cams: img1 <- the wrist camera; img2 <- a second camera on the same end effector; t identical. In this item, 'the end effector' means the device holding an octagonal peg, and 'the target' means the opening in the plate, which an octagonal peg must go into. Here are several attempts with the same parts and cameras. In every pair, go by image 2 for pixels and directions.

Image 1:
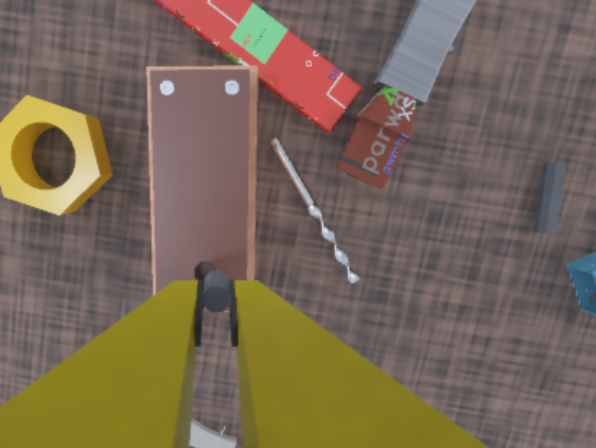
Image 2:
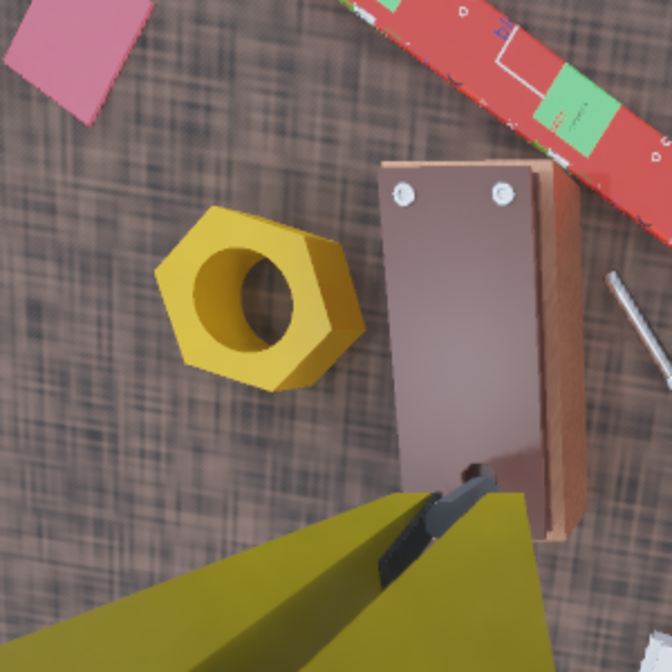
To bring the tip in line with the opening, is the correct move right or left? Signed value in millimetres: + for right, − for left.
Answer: -4.1

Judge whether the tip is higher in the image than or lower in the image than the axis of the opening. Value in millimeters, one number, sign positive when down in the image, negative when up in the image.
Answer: +0.4

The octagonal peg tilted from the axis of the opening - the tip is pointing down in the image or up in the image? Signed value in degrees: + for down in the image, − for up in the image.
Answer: +1

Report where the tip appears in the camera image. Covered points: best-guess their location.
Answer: (482, 494)

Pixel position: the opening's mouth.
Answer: (478, 481)

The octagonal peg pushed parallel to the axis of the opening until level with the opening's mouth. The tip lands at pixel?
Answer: (497, 483)

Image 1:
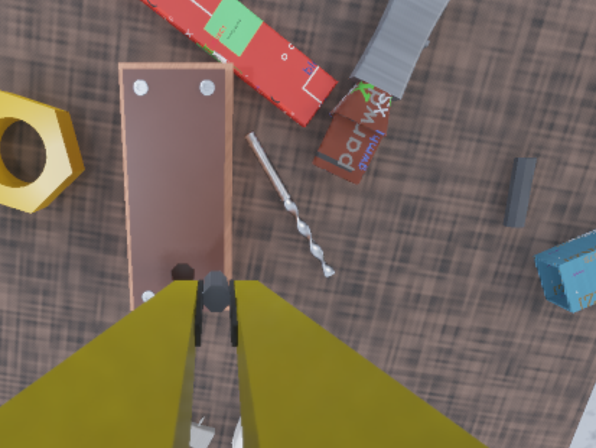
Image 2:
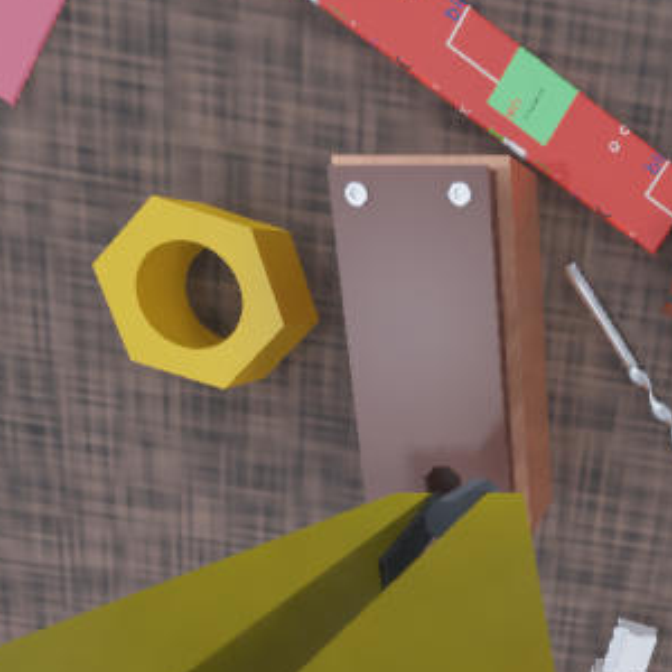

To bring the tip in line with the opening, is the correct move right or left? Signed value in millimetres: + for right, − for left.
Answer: -11.1

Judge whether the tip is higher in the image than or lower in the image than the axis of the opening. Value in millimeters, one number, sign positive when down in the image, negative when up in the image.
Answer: -0.5

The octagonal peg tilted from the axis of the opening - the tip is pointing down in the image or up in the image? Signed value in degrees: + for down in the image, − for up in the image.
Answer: +6

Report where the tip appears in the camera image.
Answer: (481, 495)

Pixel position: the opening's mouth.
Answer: (442, 484)

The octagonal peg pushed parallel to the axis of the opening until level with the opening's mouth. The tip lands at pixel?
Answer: (493, 482)

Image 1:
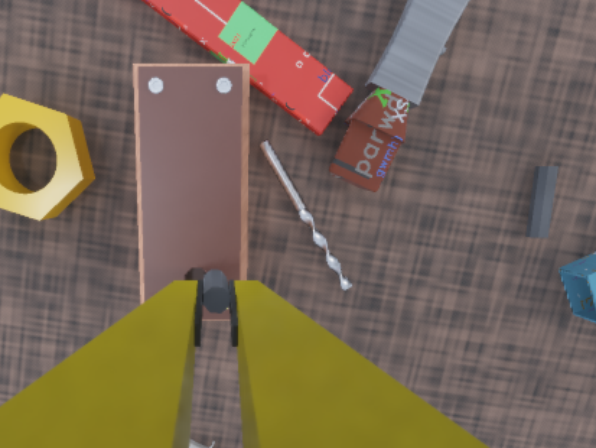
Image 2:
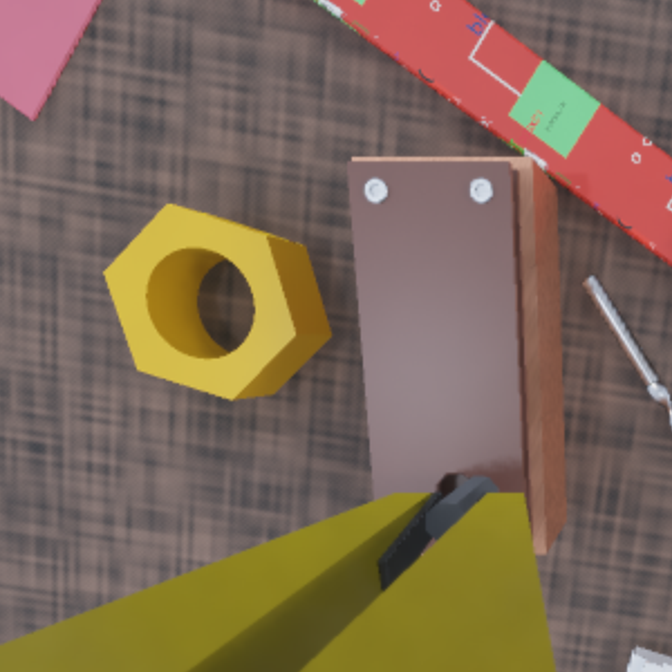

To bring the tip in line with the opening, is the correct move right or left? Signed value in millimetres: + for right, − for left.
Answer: -5.9

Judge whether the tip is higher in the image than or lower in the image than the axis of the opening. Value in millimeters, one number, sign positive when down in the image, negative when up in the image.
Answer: -0.4

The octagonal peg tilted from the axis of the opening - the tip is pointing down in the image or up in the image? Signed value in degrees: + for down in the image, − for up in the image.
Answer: -1

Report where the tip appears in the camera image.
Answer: (480, 493)

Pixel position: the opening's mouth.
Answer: (455, 492)

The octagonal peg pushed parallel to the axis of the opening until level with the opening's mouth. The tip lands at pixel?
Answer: (483, 490)

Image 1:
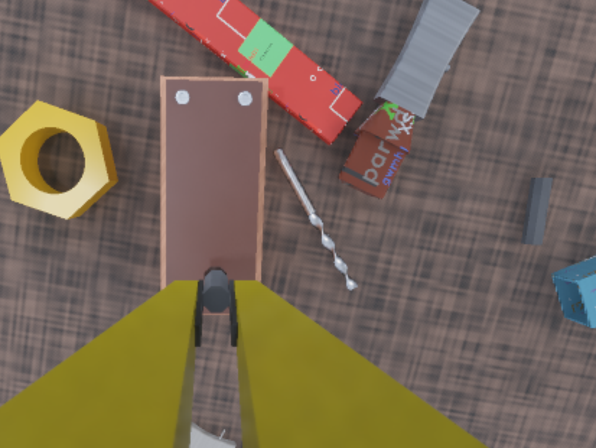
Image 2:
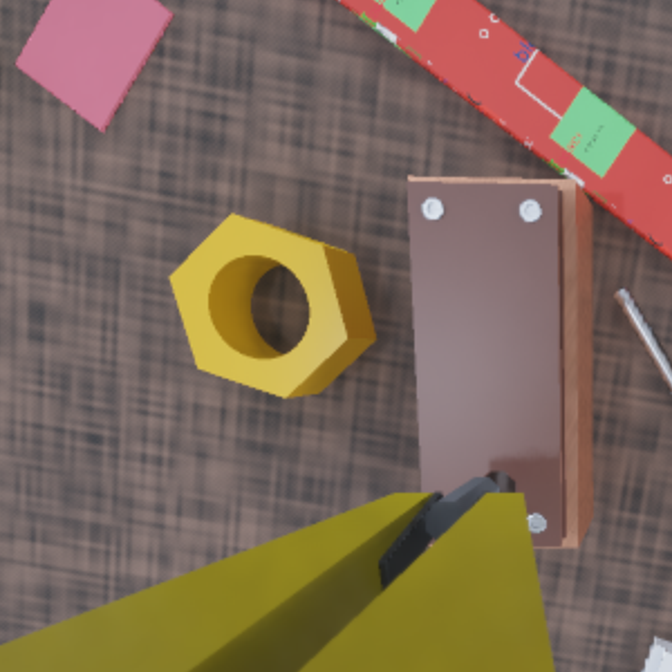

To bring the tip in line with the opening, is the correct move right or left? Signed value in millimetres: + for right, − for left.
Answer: -0.3

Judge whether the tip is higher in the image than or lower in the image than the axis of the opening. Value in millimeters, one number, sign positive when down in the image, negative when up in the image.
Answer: -1.7

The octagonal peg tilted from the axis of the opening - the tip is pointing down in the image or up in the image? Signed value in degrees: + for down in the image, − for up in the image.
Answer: 0

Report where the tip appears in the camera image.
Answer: (482, 494)

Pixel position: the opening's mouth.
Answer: (498, 489)

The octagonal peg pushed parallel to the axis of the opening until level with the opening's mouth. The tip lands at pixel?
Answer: (499, 481)

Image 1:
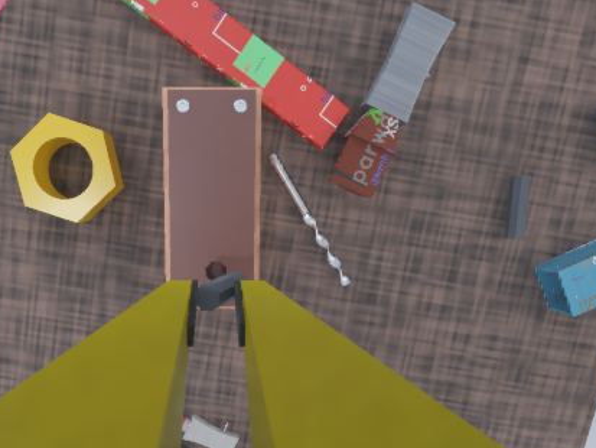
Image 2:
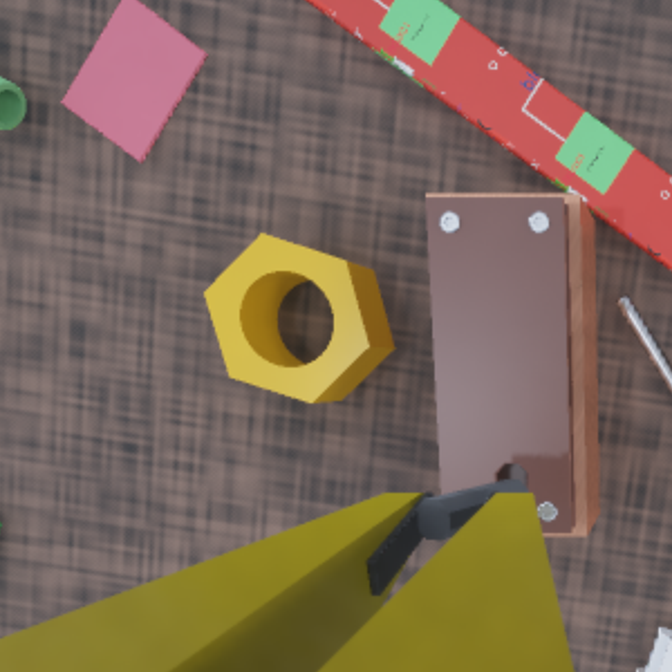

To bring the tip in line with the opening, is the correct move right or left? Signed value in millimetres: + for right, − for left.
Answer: -6.6

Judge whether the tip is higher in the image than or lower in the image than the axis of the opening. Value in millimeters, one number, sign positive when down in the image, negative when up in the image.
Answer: -0.5

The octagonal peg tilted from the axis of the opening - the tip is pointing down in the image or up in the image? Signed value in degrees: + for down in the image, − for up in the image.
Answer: 0

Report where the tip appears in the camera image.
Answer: (513, 497)

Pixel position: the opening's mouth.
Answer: (511, 480)

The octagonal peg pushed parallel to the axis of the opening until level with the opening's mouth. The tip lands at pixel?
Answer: (538, 478)
